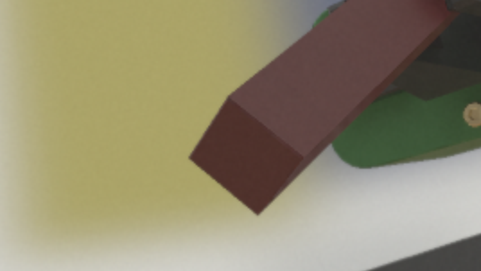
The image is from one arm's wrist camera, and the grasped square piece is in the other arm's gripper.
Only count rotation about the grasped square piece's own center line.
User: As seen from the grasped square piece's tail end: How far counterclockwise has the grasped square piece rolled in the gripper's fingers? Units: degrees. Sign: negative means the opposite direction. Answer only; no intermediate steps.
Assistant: -29

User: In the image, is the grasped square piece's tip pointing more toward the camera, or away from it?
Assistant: toward

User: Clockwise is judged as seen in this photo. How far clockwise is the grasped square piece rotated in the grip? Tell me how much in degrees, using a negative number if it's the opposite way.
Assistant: -29

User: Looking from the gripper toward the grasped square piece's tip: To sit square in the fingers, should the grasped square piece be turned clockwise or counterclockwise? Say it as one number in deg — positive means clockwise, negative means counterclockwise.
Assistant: -29

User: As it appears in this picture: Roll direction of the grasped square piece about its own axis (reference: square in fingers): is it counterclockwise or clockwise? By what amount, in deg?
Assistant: counterclockwise, 29 degrees
